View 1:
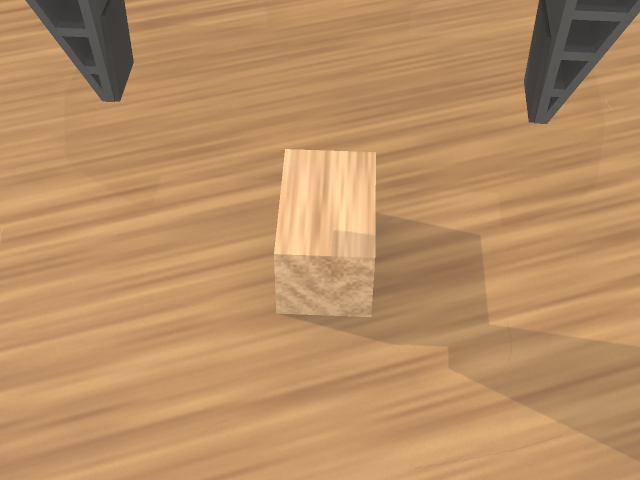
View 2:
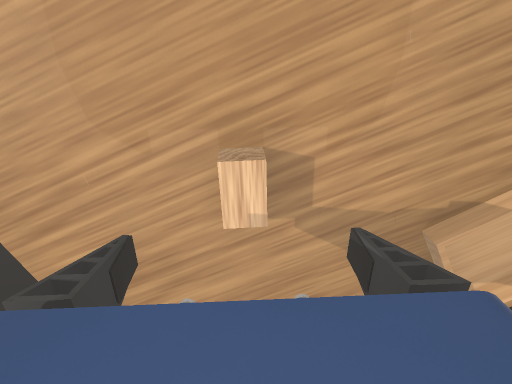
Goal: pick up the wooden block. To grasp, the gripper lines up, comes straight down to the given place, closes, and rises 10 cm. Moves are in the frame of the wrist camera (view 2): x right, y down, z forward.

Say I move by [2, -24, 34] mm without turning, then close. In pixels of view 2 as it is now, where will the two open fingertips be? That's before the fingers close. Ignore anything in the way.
[161, 197] and [334, 193]

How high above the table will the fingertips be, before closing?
29 mm

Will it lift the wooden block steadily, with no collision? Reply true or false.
false
